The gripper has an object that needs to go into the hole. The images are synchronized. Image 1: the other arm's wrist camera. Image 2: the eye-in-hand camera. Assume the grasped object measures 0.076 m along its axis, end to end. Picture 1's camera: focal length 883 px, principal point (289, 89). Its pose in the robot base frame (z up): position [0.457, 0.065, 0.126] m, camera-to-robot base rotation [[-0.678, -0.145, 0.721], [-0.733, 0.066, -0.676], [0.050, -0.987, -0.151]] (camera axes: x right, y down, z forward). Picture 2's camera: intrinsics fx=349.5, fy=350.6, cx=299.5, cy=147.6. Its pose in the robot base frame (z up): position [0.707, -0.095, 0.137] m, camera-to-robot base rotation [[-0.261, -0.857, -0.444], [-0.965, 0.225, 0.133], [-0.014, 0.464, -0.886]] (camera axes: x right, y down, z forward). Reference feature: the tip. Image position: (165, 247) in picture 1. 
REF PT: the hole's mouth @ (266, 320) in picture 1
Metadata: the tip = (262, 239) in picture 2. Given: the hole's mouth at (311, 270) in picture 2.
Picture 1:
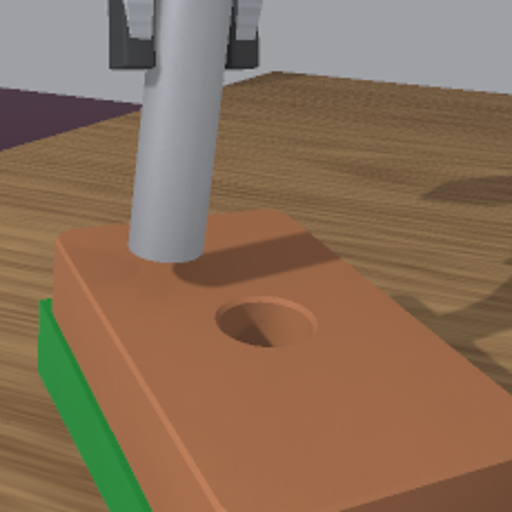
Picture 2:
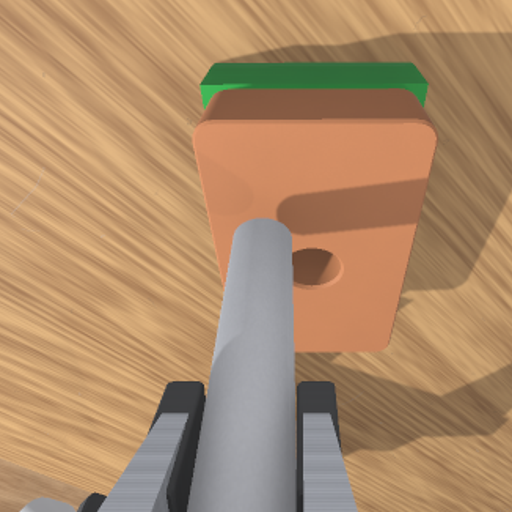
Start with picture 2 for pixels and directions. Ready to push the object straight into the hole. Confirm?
Not yet. Swing the object's tail end 2.7 degrees to the left, pivoting on its tip. Move the object 17.9 mm to the right and 25.9 mm further from the camera. Then slide it straight in.
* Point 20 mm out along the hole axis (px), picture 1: (274, 243)
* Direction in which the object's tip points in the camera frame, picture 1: [-0.13, 0.97, 0.20]
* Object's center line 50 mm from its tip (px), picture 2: (249, 423)
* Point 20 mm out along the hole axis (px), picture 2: (312, 319)
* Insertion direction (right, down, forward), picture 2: [0.01, -0.55, 0.84]
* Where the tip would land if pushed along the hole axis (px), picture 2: (265, 219)
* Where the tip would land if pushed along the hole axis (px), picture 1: (163, 280)
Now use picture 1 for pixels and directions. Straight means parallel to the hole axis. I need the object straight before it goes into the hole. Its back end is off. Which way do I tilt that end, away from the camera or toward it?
Toward the camera.
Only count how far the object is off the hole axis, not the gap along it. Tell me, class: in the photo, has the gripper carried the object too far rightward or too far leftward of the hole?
It has carried it too far leftward.
